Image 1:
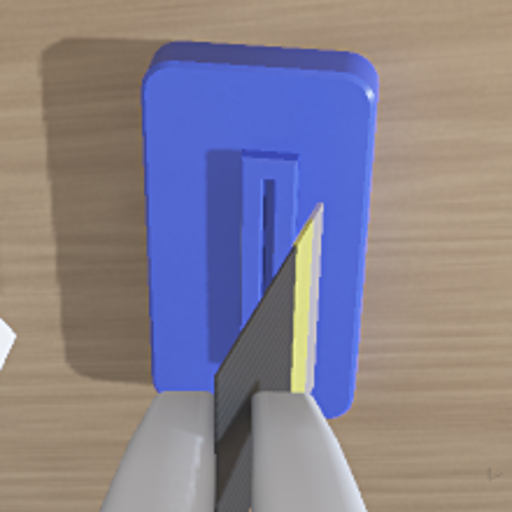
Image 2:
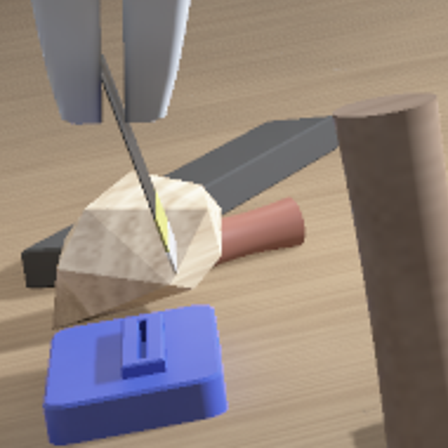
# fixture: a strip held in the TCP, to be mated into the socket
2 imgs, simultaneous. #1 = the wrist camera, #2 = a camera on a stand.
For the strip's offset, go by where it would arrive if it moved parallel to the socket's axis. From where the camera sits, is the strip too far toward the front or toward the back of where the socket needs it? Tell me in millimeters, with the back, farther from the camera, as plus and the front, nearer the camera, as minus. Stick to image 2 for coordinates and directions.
+4.5 mm
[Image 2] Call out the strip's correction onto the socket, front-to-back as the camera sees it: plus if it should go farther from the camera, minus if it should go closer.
-4.5 mm
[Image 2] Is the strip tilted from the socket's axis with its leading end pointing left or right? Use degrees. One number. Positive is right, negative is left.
+11
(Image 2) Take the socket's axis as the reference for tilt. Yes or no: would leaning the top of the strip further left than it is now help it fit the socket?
no
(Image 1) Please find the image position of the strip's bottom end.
(315, 298)
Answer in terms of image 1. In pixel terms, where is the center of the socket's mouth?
(266, 274)
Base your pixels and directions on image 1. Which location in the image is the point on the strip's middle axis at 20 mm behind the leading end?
(264, 392)
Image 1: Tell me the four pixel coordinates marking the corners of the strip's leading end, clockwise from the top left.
(318, 205), (323, 206), (313, 382), (309, 381)
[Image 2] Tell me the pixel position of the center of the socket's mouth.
(141, 338)
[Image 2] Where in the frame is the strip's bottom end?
(174, 257)
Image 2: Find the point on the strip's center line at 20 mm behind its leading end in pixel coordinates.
(134, 150)
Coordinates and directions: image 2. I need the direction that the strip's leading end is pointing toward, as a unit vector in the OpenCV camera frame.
[0.33, 0.94, 0.12]
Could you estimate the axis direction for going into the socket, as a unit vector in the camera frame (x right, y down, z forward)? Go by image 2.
[0.15, 0.98, 0.09]
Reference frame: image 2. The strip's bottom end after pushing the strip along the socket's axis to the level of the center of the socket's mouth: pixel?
(185, 323)
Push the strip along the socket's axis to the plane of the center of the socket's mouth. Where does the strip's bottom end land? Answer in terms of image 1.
(325, 248)
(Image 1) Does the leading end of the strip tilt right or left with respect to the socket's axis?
Right
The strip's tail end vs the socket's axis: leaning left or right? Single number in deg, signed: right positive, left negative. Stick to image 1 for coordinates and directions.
-11
